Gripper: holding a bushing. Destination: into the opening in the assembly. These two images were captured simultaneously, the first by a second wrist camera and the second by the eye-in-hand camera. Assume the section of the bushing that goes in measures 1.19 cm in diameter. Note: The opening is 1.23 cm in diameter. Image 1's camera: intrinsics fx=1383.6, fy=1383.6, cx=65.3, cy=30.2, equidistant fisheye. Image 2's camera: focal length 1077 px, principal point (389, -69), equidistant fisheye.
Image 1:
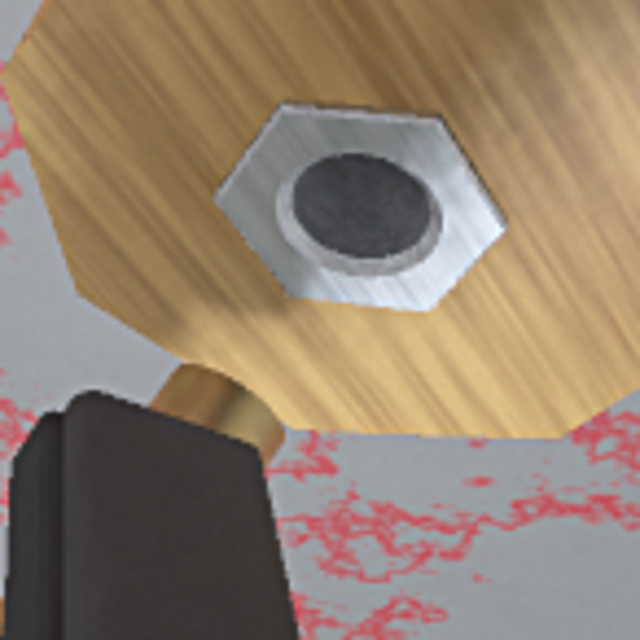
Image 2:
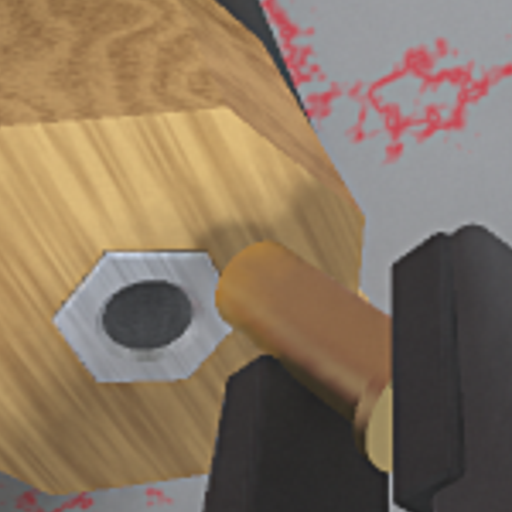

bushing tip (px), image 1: (228, 407)
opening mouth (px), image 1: (358, 217)
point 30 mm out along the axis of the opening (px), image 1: (289, 500)
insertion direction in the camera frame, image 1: [0.31, -0.58, 0.76]
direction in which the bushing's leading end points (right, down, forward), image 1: [0.58, -0.64, 0.51]
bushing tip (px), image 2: (256, 285)
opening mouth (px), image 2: (149, 322)
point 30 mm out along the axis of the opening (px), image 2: (199, 489)
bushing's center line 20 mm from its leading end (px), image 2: (364, 364)
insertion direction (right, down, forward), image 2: [-0.35, -0.34, 0.87]
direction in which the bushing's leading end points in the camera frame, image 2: [-0.66, -0.20, 0.72]
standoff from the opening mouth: 11 mm
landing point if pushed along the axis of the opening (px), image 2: (234, 233)
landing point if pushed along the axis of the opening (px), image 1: (255, 319)
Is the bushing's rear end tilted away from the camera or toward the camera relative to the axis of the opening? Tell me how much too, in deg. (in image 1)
away, 13 deg
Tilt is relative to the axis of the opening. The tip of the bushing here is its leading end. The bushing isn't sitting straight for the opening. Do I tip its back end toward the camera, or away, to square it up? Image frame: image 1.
Toward
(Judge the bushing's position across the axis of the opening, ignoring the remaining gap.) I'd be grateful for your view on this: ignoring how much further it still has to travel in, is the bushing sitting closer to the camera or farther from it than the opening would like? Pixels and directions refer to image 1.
farther
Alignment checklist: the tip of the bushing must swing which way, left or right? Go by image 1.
left
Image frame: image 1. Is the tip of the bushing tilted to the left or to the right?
The tip is tilted to the right.
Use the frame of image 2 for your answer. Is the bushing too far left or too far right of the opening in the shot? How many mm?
Right, 14 mm
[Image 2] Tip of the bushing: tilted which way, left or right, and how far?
21° to the left
